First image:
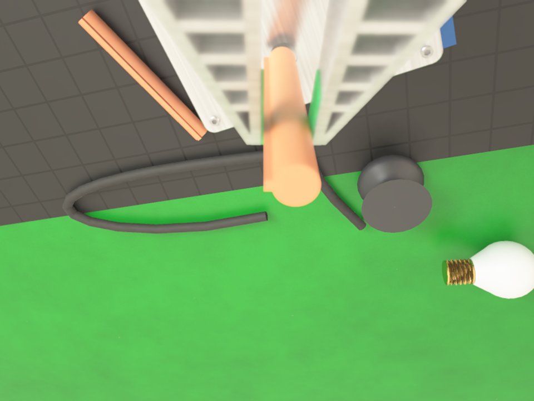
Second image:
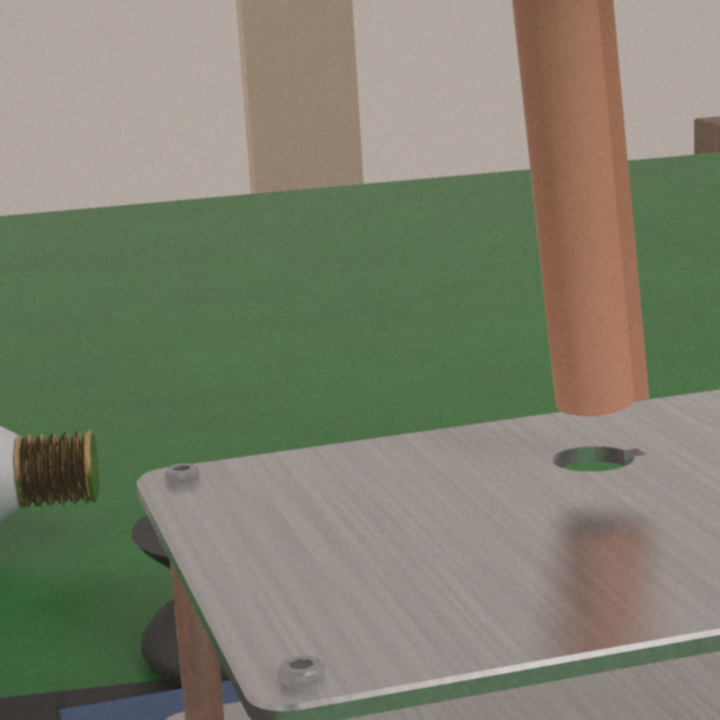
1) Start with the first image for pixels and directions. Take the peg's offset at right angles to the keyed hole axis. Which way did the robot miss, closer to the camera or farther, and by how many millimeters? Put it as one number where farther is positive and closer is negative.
-1.4 mm
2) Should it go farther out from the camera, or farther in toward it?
Farther out from the camera, 1.4 mm.
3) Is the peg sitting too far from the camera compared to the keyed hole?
No
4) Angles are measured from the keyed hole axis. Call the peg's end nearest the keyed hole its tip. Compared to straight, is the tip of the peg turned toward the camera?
No
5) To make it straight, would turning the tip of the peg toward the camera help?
Yes
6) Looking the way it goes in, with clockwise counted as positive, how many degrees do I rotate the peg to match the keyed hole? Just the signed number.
-22
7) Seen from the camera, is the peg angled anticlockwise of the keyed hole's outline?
No
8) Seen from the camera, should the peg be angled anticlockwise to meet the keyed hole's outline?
Yes
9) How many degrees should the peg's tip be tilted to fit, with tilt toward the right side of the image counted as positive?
4°
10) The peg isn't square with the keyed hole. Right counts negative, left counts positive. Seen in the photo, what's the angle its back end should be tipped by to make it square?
4°
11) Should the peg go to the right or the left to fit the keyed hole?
It should go to the right.
